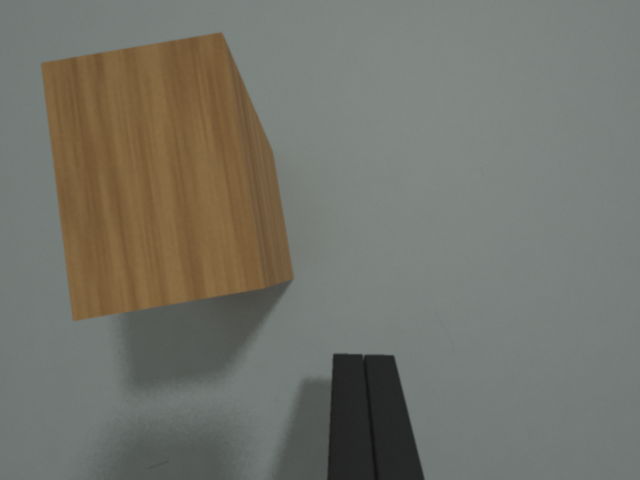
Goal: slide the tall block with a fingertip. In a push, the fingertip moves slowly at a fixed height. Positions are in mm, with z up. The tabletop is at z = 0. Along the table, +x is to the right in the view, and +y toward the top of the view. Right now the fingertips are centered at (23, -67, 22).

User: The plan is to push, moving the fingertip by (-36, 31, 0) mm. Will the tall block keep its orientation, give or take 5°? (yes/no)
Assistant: no

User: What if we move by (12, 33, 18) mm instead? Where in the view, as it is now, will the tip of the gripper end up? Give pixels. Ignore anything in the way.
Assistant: (427, 238)

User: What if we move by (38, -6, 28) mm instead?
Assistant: (598, 463)

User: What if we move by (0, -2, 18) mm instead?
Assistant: (369, 414)
